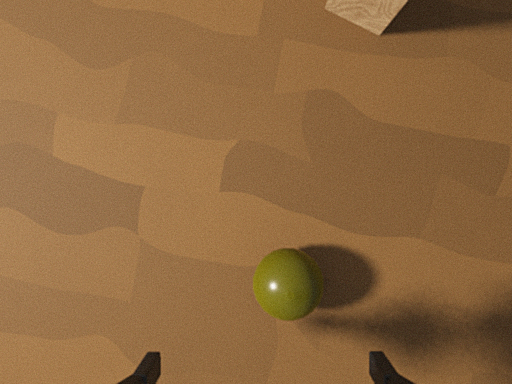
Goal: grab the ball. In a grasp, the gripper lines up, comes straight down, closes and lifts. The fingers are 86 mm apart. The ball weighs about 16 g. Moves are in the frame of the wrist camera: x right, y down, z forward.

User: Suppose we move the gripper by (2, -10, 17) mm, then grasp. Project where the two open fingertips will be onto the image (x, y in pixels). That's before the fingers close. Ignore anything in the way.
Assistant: (175, 322) and (359, 321)

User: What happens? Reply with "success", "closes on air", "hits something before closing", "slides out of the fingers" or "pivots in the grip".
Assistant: closes on air

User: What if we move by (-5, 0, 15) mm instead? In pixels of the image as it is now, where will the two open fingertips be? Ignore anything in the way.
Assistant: (160, 346) and (347, 346)

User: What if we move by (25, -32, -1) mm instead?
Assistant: (221, 286) and (431, 285)

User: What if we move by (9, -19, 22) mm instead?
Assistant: (193, 300) and (372, 299)
